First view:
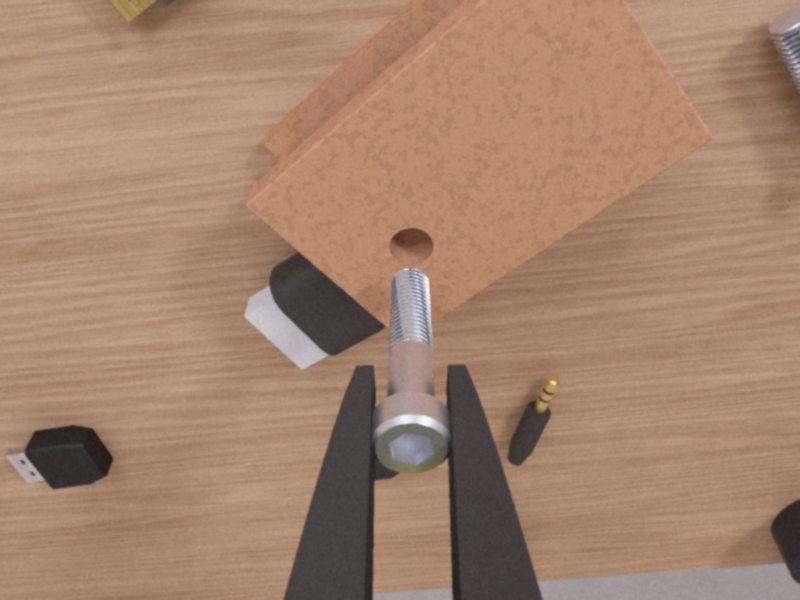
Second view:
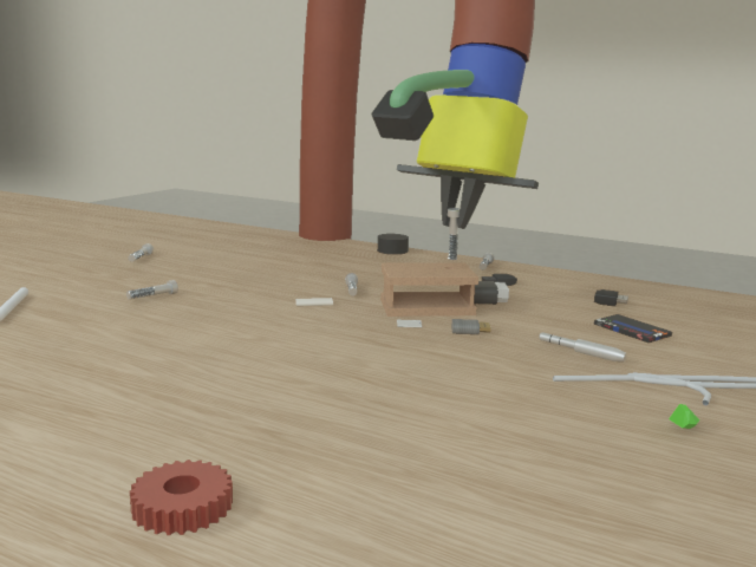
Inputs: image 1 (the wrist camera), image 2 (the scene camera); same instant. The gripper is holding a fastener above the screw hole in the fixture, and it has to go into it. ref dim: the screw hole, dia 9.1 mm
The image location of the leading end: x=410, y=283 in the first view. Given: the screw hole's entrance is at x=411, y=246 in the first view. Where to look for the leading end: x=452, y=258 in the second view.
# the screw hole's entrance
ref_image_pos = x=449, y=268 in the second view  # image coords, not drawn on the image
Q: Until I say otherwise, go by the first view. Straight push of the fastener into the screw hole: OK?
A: Not yet. Swing the fastener's rear end 4° further from the camera, pivoting on its leading end. Move the fastener 0.5 mm to the right and 3.9 mm nearer to the camera. Then push it straight in.
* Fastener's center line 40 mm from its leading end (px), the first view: x=411, y=425
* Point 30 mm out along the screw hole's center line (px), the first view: x=415, y=343
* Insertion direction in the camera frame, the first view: [-0.01, -0.62, 0.79]
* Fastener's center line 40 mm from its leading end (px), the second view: x=454, y=214
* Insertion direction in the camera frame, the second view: [-0.03, 0.96, 0.27]
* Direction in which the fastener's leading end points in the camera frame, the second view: [-0.01, 0.95, 0.33]
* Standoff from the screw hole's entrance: 7.6 mm
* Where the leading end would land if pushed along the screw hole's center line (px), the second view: x=452, y=267
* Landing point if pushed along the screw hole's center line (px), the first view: x=409, y=262
